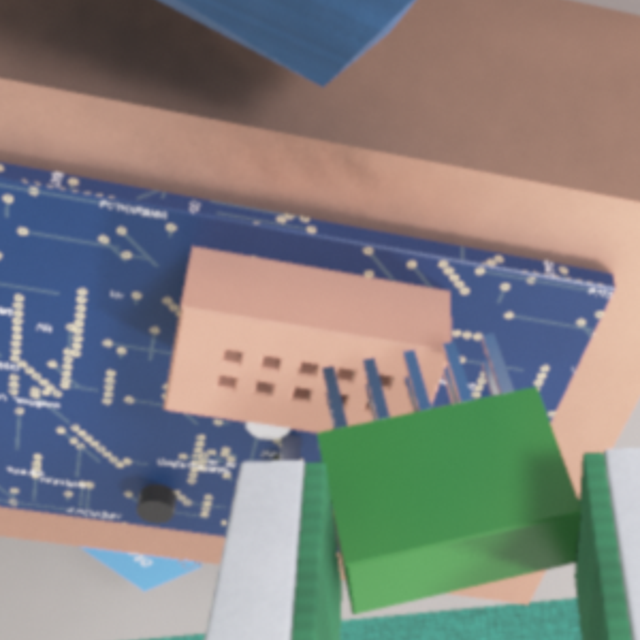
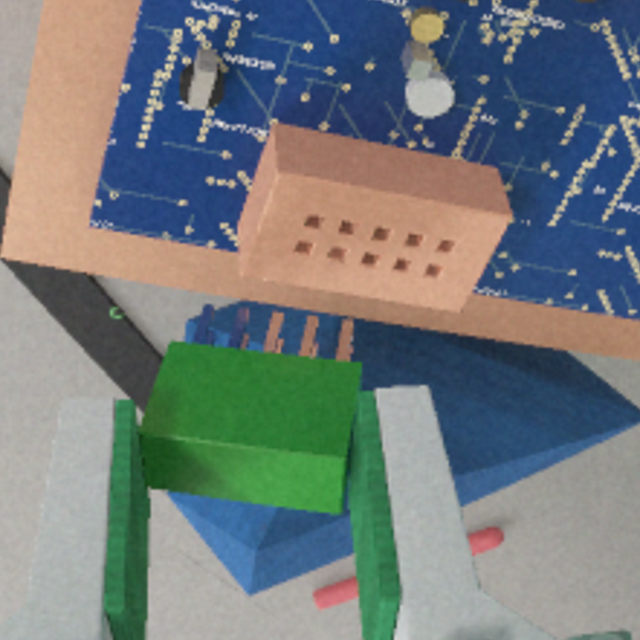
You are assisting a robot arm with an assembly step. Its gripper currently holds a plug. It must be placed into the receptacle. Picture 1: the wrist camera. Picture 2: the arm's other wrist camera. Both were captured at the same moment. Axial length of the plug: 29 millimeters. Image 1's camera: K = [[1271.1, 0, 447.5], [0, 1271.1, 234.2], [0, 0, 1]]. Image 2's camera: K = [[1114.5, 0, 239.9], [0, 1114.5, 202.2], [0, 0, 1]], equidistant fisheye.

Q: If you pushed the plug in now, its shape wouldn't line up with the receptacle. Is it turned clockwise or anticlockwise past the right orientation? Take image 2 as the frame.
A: It's turned anticlockwise past it.
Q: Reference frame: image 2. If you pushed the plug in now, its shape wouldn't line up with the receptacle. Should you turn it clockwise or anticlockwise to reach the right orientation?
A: Turn it clockwise.
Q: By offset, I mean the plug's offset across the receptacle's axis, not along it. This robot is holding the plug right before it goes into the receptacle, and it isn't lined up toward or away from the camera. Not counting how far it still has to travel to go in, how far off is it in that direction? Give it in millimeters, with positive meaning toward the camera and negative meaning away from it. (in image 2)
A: -7.7 mm
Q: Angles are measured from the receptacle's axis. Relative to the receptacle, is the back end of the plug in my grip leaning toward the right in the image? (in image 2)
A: No
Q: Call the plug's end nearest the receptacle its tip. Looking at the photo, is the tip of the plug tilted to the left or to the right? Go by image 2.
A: To the right.
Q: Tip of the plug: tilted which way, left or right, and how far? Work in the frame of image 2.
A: 12° to the right
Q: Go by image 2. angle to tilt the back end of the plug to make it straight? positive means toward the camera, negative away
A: -6°
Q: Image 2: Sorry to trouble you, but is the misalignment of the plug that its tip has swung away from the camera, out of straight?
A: Yes
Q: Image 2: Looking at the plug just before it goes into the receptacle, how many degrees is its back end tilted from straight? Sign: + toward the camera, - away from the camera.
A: +6°
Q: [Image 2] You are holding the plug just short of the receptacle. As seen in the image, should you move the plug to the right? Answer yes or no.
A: Yes
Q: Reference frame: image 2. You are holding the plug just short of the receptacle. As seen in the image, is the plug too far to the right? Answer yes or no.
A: No
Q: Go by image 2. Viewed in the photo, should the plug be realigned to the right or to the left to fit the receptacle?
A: Right
